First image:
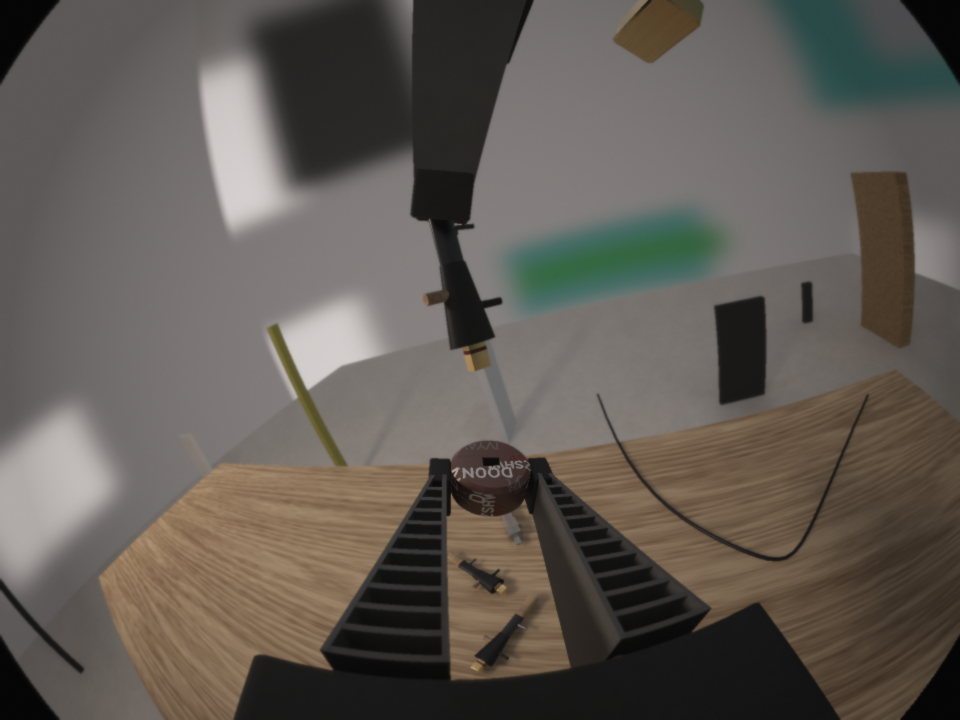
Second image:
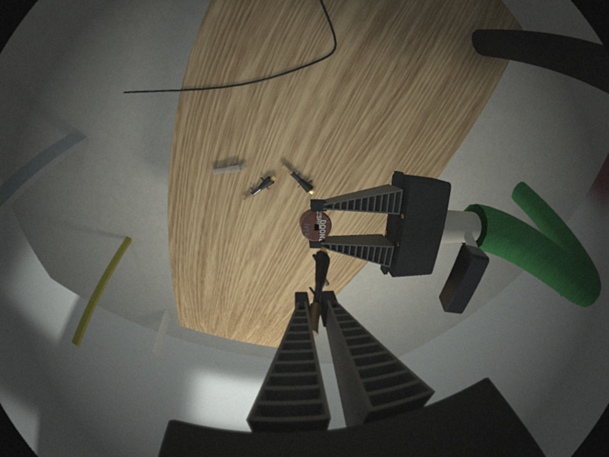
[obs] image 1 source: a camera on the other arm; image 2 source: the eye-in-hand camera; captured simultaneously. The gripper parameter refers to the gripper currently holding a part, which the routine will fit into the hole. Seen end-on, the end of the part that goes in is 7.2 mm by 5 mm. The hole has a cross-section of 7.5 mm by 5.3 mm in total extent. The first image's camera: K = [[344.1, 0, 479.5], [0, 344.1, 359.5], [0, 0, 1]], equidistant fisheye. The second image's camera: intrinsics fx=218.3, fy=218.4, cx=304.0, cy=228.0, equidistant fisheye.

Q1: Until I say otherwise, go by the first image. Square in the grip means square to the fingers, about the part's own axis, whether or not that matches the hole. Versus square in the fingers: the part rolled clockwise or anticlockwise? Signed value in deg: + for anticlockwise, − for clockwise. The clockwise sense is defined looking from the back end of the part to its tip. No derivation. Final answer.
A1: 29
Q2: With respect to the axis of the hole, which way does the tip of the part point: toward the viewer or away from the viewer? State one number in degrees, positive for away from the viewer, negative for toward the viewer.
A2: -16
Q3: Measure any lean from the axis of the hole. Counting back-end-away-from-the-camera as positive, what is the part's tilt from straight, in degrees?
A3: 16 degrees
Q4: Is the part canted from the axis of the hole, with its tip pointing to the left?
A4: no
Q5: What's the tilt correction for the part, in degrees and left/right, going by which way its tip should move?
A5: 19° left
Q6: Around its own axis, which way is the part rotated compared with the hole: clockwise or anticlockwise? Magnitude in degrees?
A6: 28° anticlockwise
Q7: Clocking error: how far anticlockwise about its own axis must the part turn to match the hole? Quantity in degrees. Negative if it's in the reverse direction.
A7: -28
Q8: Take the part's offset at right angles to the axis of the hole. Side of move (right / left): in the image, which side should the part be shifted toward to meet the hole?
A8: Right
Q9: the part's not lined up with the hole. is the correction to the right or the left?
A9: to the right
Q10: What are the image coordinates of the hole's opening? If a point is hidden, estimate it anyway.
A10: (491, 461)
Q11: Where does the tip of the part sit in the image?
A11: (479, 368)
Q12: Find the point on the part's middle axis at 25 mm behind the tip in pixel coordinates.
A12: (462, 302)
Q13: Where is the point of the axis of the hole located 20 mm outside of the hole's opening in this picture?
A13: (495, 424)
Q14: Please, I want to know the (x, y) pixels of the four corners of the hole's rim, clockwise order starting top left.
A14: (482, 457), (499, 457), (500, 465), (483, 465)
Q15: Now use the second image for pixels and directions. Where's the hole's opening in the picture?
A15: (316, 227)
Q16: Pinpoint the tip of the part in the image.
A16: (324, 250)
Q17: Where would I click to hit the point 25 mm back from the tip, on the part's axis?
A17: (321, 270)
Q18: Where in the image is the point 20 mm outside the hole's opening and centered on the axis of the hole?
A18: (321, 234)
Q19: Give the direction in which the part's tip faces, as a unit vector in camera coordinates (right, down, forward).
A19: [0.16, -0.58, 0.80]
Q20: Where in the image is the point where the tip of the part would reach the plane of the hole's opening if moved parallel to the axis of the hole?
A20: (314, 233)
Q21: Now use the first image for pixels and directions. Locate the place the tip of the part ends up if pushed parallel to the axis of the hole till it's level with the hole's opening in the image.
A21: (473, 457)
